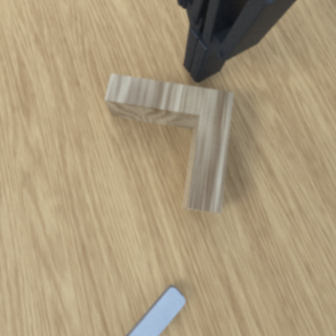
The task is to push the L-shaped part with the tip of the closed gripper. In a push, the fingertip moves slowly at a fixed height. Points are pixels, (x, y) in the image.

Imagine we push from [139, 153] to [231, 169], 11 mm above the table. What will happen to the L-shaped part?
It slides, and turns counterclockwise by about 35° (seen from above).
